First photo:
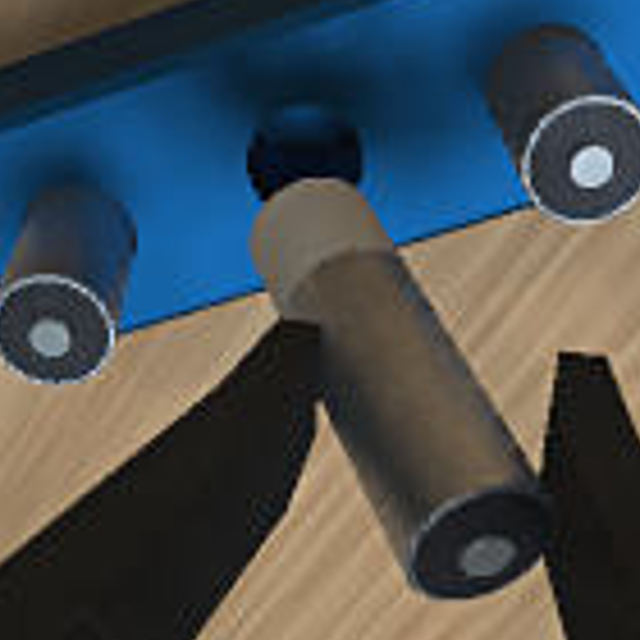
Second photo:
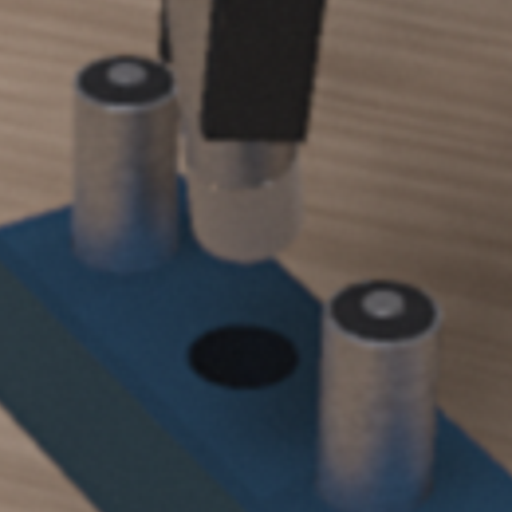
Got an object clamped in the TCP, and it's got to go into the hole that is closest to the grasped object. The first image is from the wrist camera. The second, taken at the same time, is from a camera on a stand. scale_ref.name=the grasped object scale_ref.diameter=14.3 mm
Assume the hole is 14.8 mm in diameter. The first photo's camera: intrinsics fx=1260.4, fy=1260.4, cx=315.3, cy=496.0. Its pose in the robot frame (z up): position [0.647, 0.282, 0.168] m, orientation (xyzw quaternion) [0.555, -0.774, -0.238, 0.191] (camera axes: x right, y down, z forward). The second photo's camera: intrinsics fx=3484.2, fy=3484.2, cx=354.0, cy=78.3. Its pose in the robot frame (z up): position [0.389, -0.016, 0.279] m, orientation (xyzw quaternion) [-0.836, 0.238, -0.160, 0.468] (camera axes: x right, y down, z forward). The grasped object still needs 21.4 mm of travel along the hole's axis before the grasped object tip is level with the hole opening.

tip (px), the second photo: (248, 219)
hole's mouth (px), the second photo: (242, 356)
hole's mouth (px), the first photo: (305, 164)
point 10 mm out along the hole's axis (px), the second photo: (245, 293)
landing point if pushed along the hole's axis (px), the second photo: (244, 356)
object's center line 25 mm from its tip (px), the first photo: (385, 369)
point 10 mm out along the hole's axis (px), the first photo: (307, 194)
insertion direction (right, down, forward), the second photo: [-0.04, 0.86, 0.51]

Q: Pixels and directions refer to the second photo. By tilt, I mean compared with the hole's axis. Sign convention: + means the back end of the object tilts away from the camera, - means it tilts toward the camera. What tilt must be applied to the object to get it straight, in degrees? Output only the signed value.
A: +18

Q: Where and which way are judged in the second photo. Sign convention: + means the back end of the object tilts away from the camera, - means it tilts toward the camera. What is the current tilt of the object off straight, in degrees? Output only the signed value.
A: -18
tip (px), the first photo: (310, 232)
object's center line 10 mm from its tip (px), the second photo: (243, 169)
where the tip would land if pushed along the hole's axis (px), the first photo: (305, 162)
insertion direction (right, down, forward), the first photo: [-0.03, -0.58, 0.81]
